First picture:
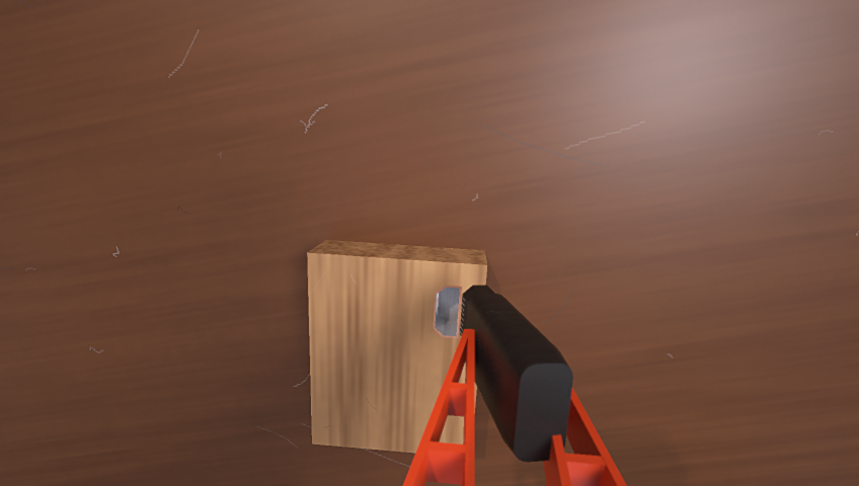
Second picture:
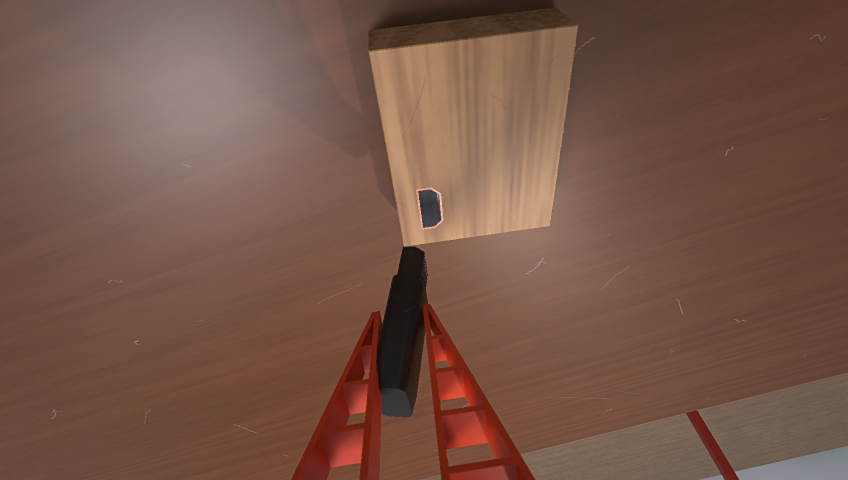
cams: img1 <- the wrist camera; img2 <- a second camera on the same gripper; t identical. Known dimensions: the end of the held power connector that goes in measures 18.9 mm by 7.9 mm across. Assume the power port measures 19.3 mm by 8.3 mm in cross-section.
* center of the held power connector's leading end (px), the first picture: (473, 313)
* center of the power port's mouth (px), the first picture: (446, 311)
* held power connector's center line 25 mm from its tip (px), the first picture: (495, 346)
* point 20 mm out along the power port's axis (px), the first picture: (444, 335)
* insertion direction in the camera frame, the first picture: [0.06, -0.25, 0.97]
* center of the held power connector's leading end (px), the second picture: (416, 262)
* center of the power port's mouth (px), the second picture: (430, 208)
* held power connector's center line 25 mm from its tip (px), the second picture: (407, 316)
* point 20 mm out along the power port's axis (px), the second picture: (436, 240)
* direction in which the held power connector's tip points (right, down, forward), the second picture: [0.10, -0.73, 0.68]
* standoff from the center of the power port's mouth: 21 mm
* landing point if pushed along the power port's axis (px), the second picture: (412, 228)
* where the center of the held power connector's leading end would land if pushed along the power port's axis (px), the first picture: (472, 291)

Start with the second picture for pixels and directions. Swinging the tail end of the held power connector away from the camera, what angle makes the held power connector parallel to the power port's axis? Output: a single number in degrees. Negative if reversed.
-3

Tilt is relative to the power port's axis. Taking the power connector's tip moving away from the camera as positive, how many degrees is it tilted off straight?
-3°

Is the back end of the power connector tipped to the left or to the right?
left

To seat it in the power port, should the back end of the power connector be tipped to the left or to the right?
right

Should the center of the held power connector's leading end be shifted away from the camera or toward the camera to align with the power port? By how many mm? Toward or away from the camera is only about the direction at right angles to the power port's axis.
toward, 9 mm

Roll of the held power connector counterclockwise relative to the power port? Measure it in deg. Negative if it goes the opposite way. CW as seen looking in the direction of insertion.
0

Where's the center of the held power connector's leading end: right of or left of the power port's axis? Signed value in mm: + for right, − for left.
-9

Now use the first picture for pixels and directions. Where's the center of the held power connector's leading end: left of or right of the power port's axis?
right
